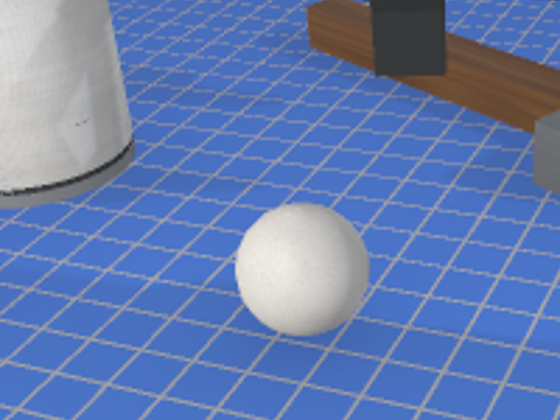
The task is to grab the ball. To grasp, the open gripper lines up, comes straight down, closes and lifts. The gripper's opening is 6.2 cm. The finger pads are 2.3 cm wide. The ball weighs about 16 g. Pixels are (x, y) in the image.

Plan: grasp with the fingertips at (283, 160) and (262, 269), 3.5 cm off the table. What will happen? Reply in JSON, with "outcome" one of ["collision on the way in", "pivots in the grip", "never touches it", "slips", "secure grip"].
{"outcome": "slips"}
